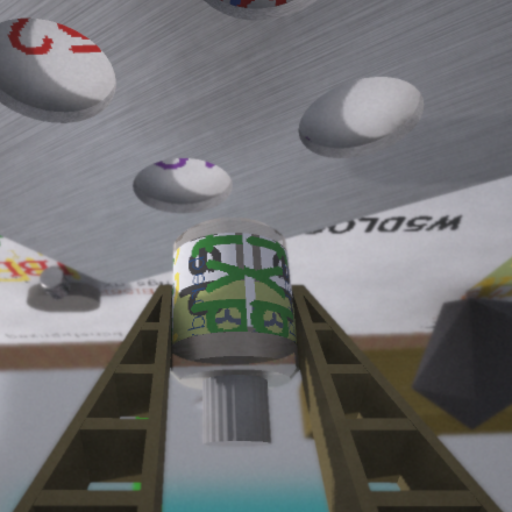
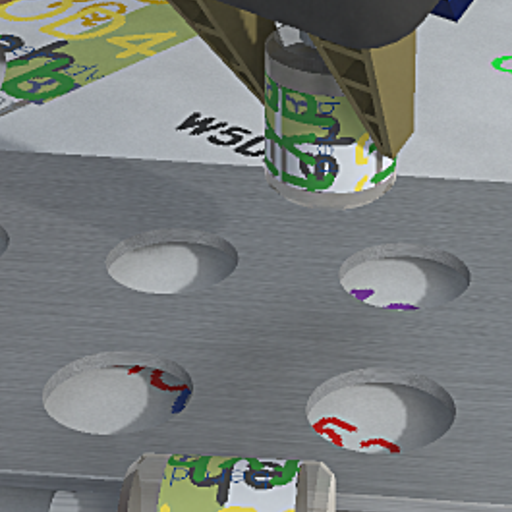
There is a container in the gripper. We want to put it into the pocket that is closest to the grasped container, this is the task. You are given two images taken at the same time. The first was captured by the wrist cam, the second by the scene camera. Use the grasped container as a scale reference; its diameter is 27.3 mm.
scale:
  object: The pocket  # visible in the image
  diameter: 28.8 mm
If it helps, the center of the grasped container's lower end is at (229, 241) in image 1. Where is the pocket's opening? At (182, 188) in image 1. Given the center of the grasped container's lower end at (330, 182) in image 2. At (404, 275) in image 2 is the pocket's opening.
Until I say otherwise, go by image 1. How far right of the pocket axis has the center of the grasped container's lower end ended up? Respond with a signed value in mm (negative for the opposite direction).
+12
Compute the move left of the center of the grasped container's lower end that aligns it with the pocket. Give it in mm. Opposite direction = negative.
+12
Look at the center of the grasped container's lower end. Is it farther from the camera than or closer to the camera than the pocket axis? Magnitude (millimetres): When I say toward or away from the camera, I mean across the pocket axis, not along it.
Closer, 11 mm
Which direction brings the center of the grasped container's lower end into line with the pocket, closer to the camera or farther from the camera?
Farther
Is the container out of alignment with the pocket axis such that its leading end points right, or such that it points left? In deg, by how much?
Right, 1°
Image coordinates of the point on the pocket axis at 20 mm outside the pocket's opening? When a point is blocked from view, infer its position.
(183, 250)
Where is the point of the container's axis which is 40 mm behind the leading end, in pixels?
(236, 415)
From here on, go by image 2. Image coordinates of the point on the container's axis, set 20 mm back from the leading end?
(332, 96)
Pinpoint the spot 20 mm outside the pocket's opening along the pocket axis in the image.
(407, 194)
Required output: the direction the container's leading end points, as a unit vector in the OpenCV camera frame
[-0.05, 0.86, 0.51]
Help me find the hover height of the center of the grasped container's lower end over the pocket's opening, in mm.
23 mm
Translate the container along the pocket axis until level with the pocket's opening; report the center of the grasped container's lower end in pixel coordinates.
(330, 278)
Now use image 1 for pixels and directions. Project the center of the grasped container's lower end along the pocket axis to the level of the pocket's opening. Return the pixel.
(224, 164)
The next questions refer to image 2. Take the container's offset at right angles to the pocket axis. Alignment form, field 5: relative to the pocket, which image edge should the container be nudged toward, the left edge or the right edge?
Right edge
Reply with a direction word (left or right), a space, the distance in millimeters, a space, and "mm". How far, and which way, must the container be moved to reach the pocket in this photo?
right 16 mm
